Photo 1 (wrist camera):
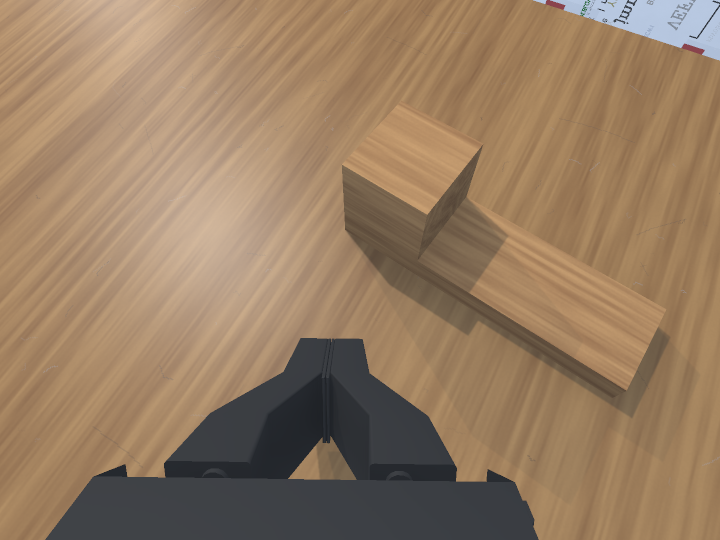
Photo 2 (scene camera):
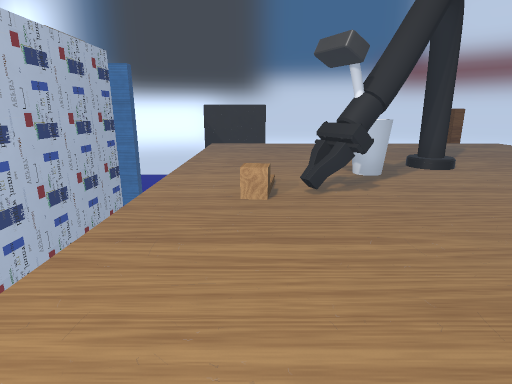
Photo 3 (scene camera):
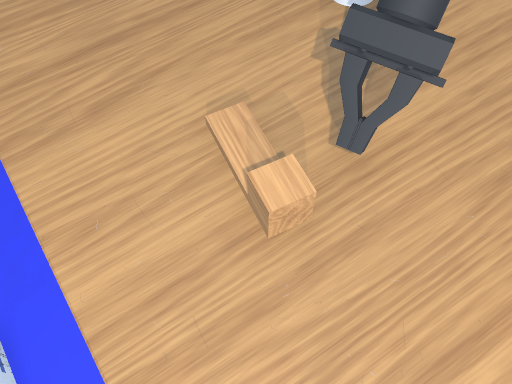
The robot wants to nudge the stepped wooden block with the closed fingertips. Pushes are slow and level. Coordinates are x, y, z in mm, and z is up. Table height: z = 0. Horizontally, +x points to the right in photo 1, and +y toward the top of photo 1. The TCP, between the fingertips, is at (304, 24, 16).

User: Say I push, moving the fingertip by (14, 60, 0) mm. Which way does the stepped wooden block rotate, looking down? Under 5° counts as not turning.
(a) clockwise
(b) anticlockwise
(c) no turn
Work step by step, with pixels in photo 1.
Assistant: The push goes from (331, 368) to (371, 212).
In photo 1, it goes mostly up.
The center of mass is at (456, 228).
The push's line passes left of the center of mass.
Pushing up, left of the center of mass, turns it clockwise.
Answer: a
